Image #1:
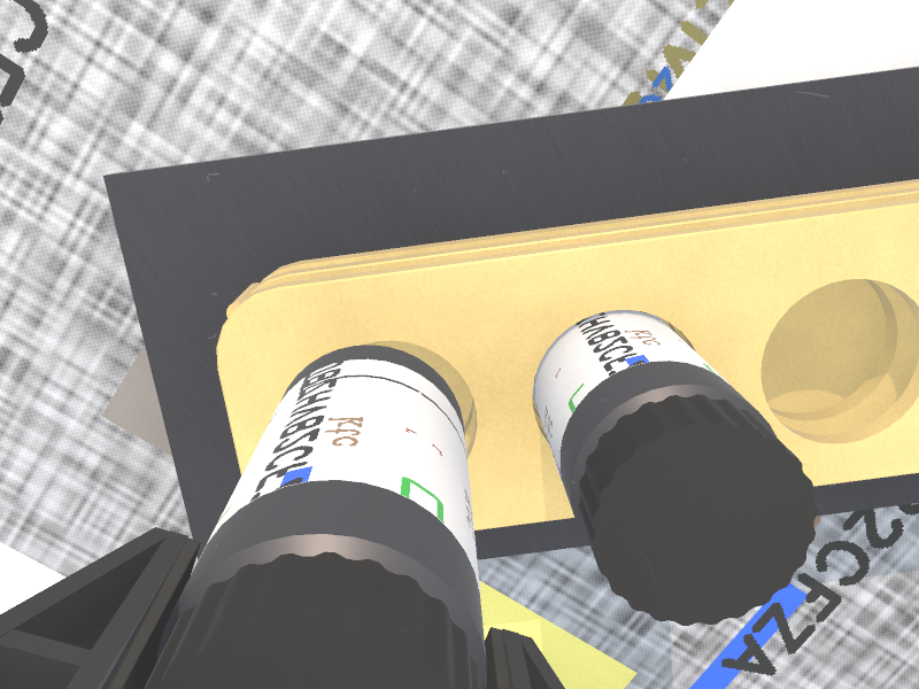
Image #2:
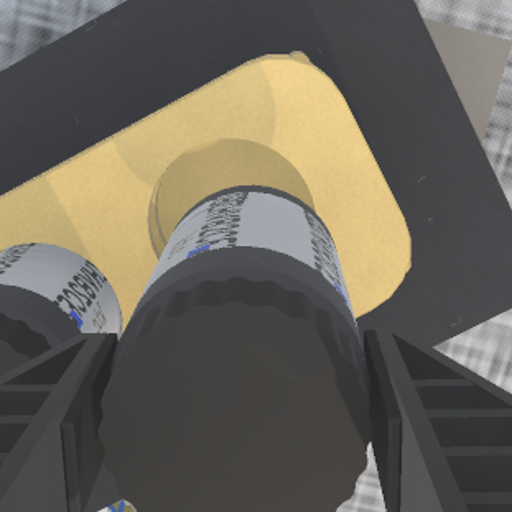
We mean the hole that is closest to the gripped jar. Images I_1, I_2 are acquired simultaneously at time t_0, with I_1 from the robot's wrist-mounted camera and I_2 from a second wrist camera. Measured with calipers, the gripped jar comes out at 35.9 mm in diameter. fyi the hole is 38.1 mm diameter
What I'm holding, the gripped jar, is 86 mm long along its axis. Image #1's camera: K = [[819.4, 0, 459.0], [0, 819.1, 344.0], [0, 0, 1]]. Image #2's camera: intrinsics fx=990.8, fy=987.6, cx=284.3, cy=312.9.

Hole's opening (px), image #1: (390, 423)
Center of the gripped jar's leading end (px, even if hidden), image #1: (370, 431)
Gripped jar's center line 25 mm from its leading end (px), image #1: (359, 489)
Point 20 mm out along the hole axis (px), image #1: (386, 461)
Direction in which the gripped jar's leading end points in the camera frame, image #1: [-0.03, -0.28, 0.96]
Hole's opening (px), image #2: (231, 223)
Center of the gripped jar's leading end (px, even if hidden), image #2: (251, 269)
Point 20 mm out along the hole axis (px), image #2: (227, 241)
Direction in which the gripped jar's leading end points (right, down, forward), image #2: [-0.01, -0.28, 0.96]
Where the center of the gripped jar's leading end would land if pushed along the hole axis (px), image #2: (253, 247)
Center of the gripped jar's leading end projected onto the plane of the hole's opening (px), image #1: (378, 393)
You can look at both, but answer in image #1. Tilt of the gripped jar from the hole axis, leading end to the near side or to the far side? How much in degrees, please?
0°
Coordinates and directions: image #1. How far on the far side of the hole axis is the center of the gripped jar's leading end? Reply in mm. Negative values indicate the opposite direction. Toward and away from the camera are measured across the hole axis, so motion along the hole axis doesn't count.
-6.4
